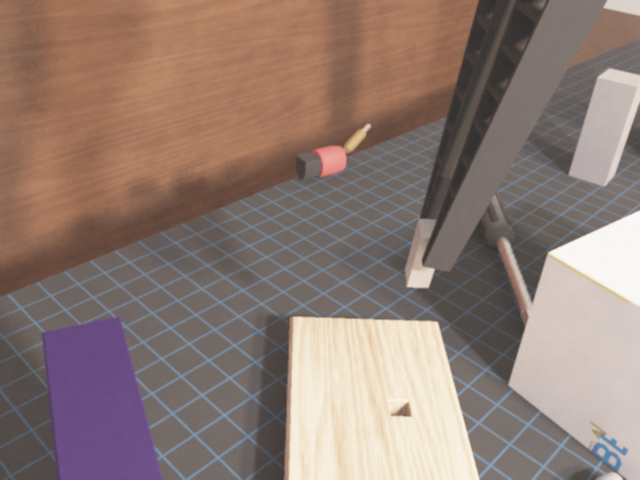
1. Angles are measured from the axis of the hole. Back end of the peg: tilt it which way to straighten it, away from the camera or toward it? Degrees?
Away from the camera, 19°

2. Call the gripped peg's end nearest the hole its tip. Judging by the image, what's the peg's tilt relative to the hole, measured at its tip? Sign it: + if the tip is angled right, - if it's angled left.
-4°

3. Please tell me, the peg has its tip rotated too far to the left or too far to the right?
Too far to the left.

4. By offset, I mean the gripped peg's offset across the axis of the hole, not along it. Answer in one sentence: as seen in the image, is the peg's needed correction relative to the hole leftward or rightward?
Its needed correction is rightward.

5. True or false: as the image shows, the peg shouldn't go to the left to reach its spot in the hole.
True
